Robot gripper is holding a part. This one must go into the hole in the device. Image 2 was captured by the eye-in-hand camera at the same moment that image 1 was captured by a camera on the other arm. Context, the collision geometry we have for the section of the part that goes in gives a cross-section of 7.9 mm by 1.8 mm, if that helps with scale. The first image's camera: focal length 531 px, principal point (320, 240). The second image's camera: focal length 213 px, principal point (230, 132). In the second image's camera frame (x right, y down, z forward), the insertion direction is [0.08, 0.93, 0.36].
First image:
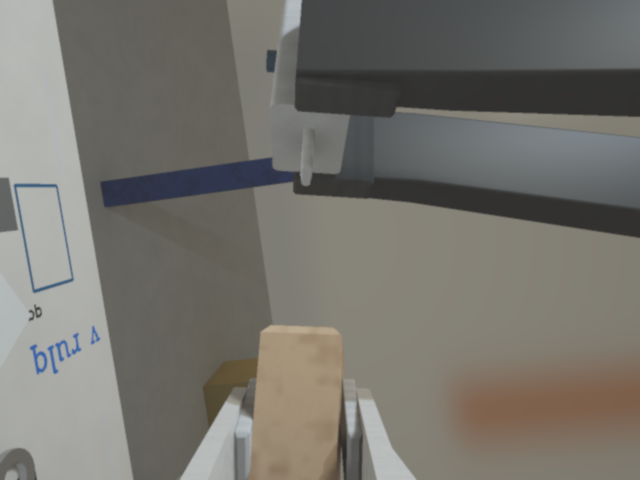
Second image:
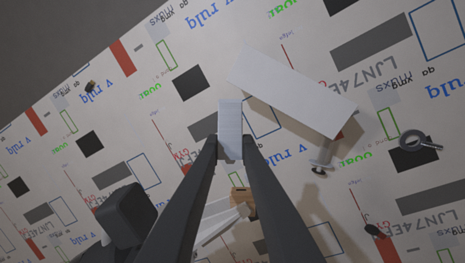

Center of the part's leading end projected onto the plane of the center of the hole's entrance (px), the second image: (232, 189)
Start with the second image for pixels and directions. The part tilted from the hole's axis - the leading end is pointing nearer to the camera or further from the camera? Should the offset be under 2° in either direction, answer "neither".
neither
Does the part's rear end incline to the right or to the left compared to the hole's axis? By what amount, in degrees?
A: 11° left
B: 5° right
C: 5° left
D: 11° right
B
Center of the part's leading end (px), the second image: (230, 163)
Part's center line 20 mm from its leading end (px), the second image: (230, 139)
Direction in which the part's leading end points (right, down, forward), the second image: [0.00, 0.93, 0.36]
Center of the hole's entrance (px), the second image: (241, 190)
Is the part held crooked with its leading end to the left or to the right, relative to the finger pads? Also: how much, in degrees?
0°
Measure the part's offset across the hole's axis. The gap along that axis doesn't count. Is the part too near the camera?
No
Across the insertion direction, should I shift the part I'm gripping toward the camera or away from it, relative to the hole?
I should shift it toward the camera.
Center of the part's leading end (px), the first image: (306, 176)
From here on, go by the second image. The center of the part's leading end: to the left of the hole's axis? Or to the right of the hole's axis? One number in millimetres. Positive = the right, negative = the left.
-6.9
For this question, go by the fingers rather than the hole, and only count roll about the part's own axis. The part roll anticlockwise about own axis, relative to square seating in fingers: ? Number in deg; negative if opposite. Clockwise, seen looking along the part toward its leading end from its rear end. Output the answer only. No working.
0
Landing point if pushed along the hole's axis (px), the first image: (296, 327)
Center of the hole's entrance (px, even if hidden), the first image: (304, 335)
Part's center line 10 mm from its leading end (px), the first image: (309, 124)
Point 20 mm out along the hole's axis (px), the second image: (239, 168)
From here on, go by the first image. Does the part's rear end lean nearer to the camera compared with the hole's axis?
No
